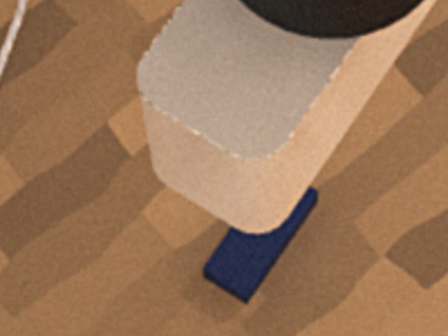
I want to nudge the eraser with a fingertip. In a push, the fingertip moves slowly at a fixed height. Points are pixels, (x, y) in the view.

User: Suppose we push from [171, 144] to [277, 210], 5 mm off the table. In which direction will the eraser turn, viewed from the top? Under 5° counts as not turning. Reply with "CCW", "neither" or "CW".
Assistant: CW
